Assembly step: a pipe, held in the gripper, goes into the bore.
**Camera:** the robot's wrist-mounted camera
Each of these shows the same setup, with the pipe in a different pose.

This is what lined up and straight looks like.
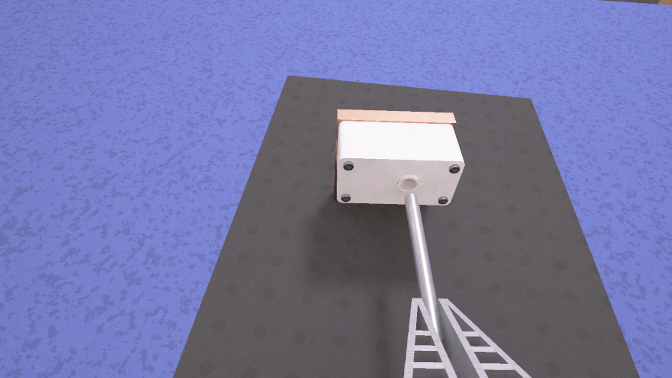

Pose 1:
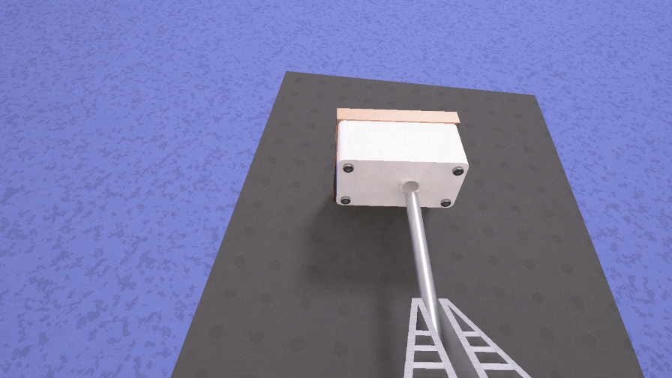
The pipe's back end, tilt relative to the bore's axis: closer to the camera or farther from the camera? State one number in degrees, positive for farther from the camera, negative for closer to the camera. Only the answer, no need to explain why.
1

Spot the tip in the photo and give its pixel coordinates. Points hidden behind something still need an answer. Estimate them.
x=411, y=195

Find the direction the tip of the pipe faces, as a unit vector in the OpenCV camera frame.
[0.00, -0.76, 0.65]

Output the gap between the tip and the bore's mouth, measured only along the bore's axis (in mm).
5

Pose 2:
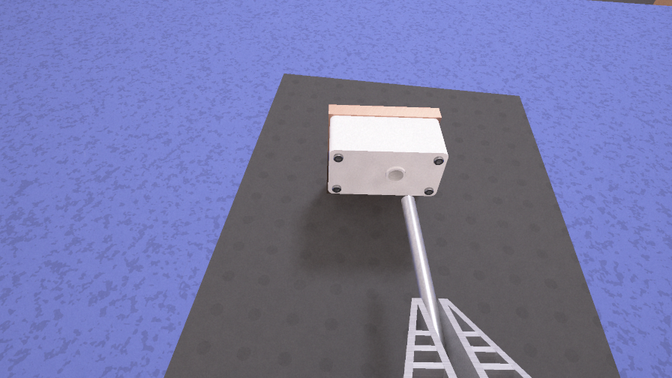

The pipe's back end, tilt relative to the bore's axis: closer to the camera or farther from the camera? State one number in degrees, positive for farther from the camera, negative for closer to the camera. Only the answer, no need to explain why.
-1

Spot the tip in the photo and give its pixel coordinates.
x=407, y=200

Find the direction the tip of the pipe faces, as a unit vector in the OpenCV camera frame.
[-0.02, -0.72, 0.69]

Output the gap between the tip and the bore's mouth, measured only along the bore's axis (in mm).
23

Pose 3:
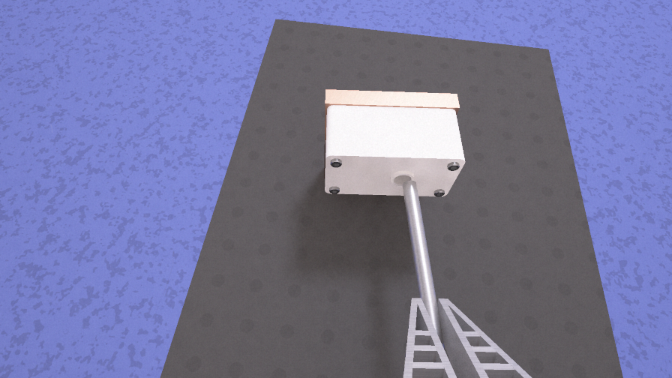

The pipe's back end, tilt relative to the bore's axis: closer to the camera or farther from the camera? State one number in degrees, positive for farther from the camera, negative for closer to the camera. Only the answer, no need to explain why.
1

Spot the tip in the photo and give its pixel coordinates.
x=409, y=184

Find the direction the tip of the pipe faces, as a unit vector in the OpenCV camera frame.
[-0.04, -0.86, 0.50]

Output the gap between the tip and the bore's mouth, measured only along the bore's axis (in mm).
2
